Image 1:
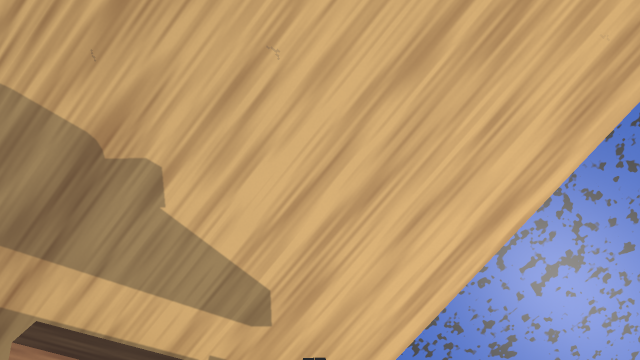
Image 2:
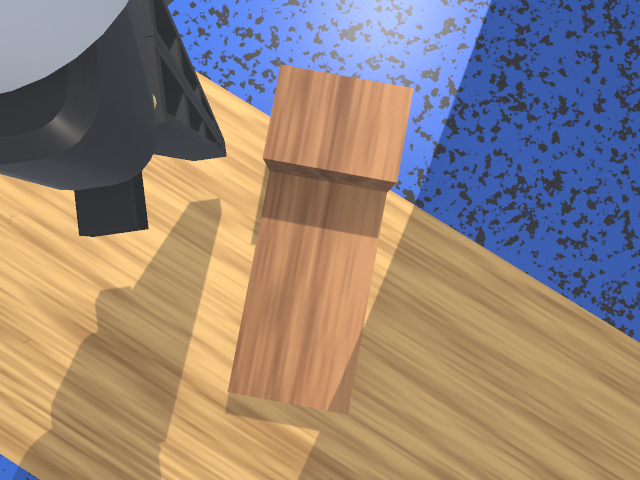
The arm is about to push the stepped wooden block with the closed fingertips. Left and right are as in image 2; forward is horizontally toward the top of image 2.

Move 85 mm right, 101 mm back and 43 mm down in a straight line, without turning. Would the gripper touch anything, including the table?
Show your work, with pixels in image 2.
Path of the gripper's tip: (209, 150) to (386, 357)
Height above the table: 26 mm to -17 mm
After 37 mm, a finger hits the stepped wooden block at (261, 214).
Answer: Yes
